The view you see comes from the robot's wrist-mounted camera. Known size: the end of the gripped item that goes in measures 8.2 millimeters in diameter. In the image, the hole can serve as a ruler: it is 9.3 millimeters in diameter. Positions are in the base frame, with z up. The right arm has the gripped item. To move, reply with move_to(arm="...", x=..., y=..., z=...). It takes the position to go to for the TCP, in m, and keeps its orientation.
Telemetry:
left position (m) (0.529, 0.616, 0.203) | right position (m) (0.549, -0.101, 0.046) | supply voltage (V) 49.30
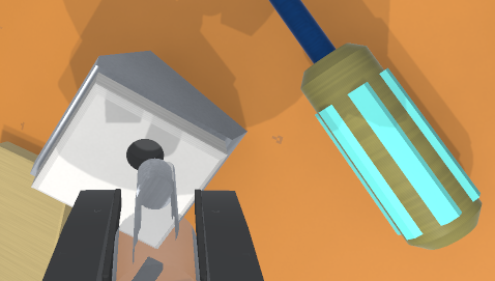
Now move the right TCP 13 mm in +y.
move_to(arm="right", x=0.549, y=-0.088, z=0.046)
